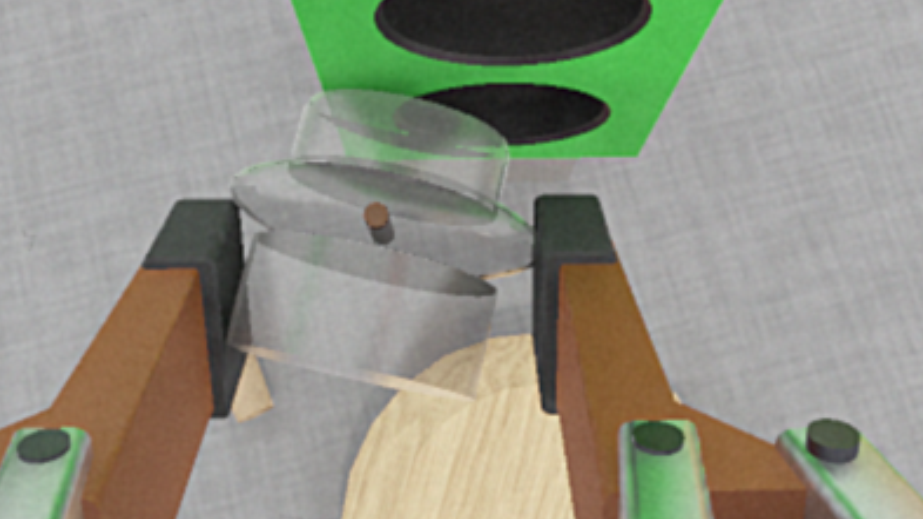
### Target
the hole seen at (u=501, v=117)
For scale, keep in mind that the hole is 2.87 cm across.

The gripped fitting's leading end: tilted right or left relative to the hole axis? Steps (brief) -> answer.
Leading end at (408, 125)
30 mm back along its center line: (356, 346)
If it were straight, that would be at (409, 351)
The difference has a component of 52.6 px left
At about 7.83 px/mm, that's 52.6 / 7.83 = 6.7 mm
Its rear end leans asin(6.7 / 30) = 13° that way, so its leading end points right
Final answer: right

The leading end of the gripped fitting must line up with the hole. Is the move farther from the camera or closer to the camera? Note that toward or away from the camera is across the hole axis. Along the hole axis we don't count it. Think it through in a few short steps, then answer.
Leading end at (408, 125), hole at (501, 117)
Gap along the axis ≈ 3.2 mm
Pushed straight in, it lands at (408, 103)
Its miss has a component of 15.6 px closer to the camera
Scale that way ≈ 2.2 px/mm
Offset = 15.6 / 2.2 = 7.1 mm
Final answer: farther
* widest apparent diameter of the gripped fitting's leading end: 200 px
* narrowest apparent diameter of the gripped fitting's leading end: 52 px
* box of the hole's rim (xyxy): [400, 84, 604, 145]
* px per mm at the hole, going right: 7.1
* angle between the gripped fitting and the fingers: 55°
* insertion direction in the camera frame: [-0.01, -0.97, 0.25]
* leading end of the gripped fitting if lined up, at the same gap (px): (502, 139)
